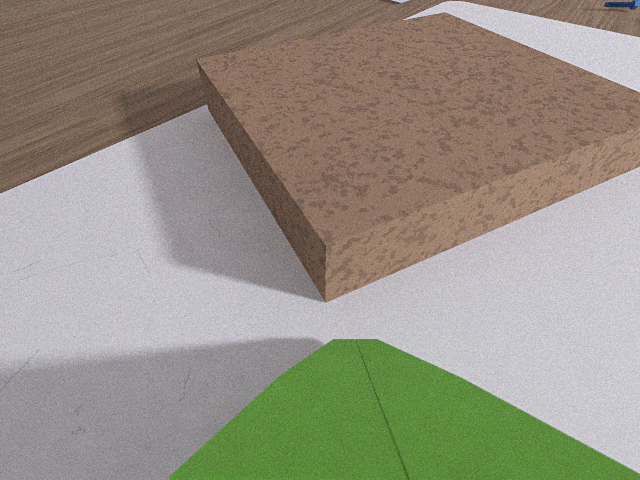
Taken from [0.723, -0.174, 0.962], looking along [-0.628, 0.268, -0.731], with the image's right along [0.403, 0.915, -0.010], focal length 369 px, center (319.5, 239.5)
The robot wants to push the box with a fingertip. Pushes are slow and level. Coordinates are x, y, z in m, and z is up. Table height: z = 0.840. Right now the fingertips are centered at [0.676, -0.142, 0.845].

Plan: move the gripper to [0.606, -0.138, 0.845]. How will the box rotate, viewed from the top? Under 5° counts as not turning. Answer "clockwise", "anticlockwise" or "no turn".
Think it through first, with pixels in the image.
The push goes from [354, 354] to [292, 218].
In the image, it goes mostly up.
The center of mass is at [405, 109]. Projected to the push's height, it's at [402, 127].
The push's line passes left of the center of mass.
Pushing up, left of the center of mass, turns it clockwise.
Answer: clockwise
